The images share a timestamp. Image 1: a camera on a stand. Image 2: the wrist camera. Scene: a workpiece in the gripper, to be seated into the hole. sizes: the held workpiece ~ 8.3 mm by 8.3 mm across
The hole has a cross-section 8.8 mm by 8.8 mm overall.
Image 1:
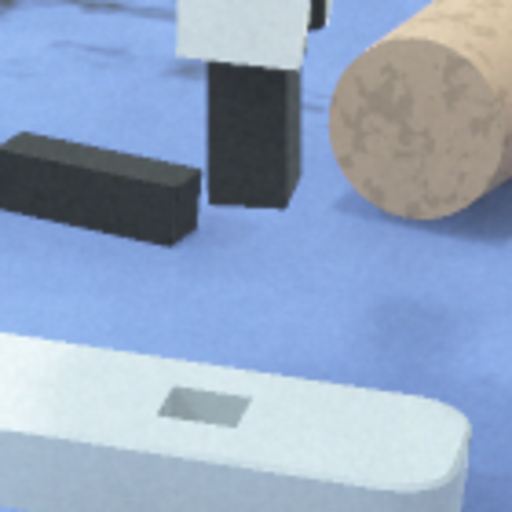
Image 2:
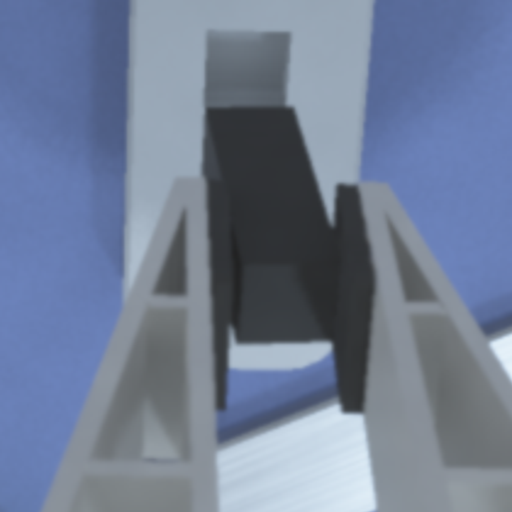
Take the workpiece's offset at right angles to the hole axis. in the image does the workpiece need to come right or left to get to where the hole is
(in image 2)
right

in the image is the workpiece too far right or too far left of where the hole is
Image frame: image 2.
too far left

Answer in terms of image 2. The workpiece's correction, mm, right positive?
0.7 mm

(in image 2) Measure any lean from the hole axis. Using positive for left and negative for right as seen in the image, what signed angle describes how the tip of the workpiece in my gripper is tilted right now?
5°

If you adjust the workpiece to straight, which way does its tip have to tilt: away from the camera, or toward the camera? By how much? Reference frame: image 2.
Away from the camera, 6 degrees

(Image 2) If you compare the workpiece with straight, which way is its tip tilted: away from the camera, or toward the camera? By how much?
Toward the camera, 6 degrees

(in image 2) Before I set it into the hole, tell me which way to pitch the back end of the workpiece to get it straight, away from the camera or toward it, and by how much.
Toward the camera by 6°

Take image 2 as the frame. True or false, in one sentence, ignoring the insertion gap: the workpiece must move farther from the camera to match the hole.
True, it must move farther from the camera.
